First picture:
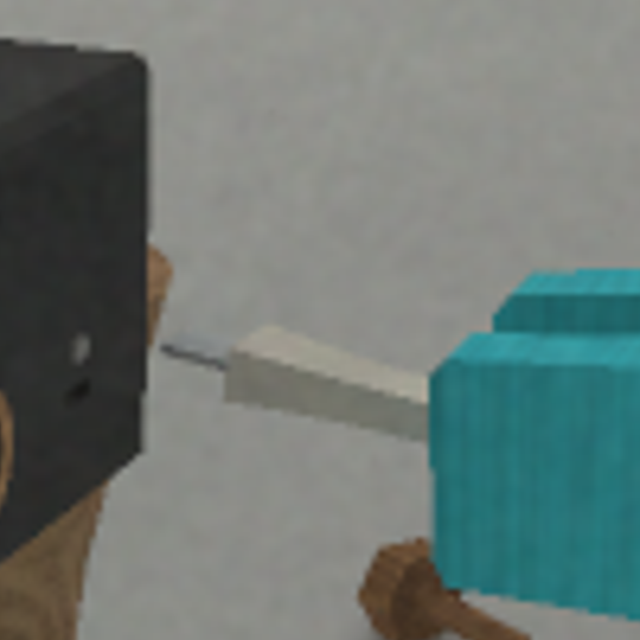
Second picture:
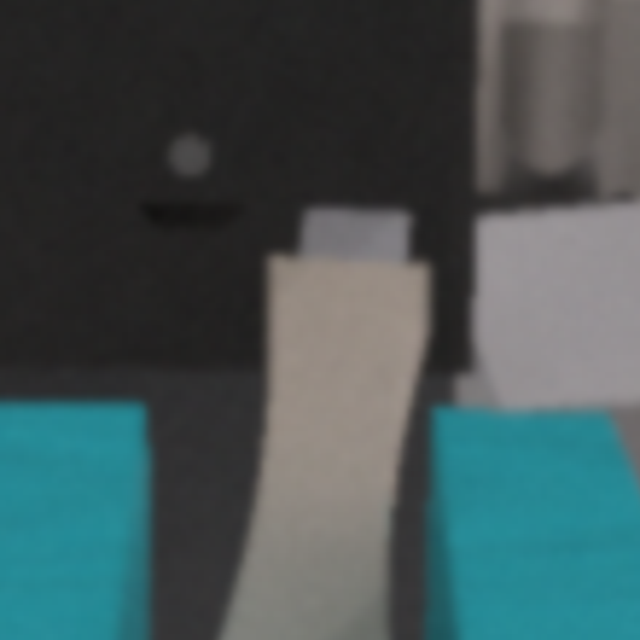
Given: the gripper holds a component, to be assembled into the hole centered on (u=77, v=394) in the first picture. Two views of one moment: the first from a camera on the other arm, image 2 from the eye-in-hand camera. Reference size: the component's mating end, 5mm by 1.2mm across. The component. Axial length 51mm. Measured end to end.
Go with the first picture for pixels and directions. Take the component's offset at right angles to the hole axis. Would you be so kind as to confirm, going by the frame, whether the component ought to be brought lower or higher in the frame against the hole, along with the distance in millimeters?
Lower, 4.9 mm
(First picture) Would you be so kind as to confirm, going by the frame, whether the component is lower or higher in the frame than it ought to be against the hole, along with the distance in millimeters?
Higher, 4.9 mm
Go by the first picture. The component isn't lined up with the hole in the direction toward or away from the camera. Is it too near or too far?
Too far
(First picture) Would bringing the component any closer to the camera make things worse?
No
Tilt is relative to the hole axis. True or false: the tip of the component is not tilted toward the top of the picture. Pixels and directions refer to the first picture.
False
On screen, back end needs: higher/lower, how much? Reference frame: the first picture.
Higher, 6°
